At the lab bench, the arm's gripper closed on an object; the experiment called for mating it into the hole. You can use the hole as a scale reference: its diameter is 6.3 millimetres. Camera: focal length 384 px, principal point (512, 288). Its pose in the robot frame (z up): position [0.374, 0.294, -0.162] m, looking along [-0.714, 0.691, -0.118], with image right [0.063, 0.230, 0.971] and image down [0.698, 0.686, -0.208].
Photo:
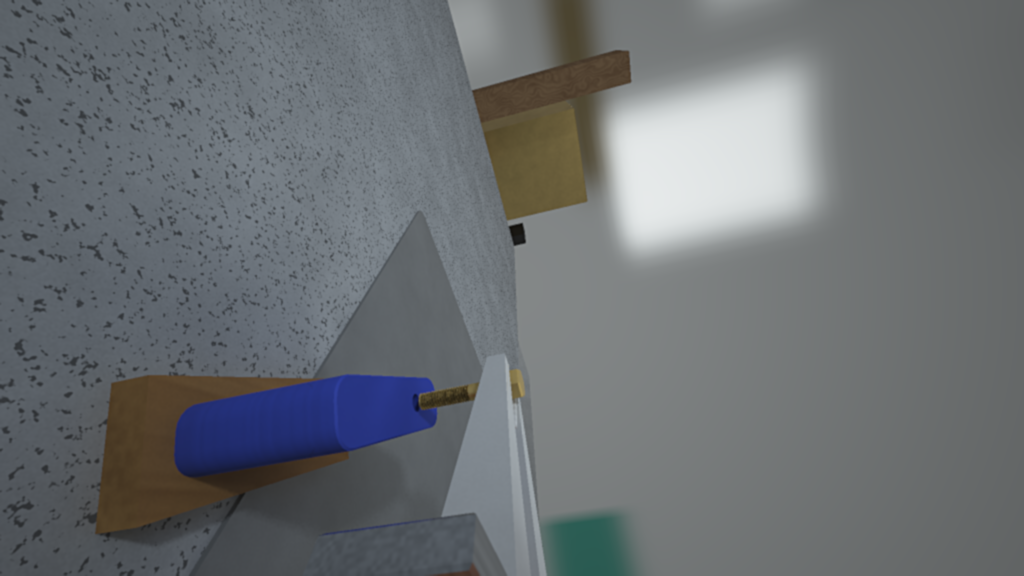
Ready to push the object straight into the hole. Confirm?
Yes. It's lined up and straight, so push it straight in.
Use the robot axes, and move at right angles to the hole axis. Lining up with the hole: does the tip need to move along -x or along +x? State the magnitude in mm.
0.1 mm -x
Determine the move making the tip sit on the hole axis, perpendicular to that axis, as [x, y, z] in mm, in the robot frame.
[-0.1, 0.0, 0.0]
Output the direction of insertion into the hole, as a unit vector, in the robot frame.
[0.00, 0.00, -1.00]
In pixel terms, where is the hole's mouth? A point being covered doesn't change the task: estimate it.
(416, 402)
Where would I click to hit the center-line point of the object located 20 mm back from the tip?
(475, 391)
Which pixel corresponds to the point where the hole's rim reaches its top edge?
(415, 393)
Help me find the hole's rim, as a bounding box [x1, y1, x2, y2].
[412, 393, 419, 412]
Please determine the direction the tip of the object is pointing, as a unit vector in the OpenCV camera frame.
[-0.97, 0.22, 0.12]
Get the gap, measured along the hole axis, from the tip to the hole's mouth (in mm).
2.1
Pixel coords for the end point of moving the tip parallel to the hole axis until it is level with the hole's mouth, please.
(416, 402)
